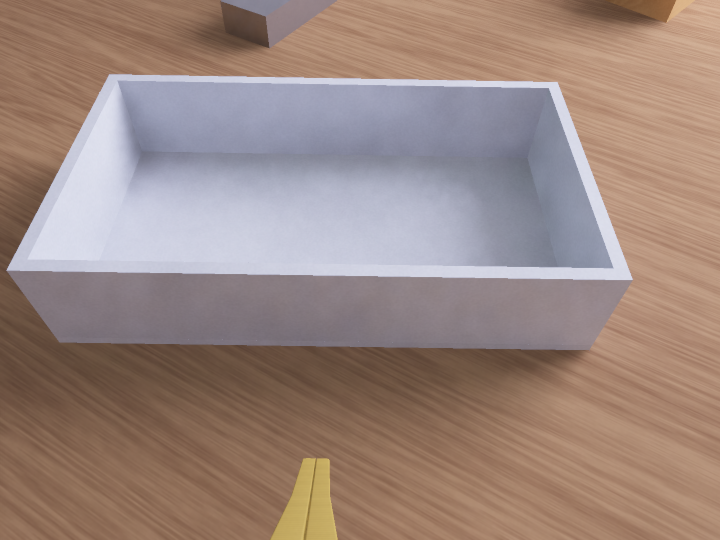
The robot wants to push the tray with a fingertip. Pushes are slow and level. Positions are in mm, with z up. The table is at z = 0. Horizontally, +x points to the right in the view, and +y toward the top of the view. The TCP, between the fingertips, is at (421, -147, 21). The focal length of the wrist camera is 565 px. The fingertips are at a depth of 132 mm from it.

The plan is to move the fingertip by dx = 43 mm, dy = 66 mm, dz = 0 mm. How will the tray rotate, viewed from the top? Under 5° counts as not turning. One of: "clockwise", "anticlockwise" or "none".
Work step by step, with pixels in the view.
The push goes from (316, 472) to (465, 259).
In the view, it goes mostly up.
The center of mass is at (330, 213). Projected to the push's height, it's at (329, 194).
The push's line passes right of the center of mass.
Pushing up, right of the center of mass, turns it counterclockwise.
Answer: anticlockwise
